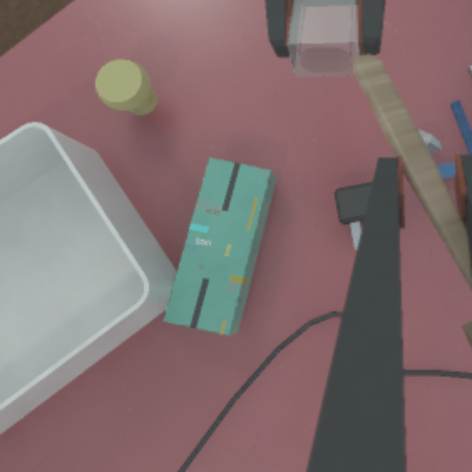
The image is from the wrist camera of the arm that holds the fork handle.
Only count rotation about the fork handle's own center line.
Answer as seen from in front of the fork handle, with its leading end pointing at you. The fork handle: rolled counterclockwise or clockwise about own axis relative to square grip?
Counterclockwise

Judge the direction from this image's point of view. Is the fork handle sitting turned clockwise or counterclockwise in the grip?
Clockwise
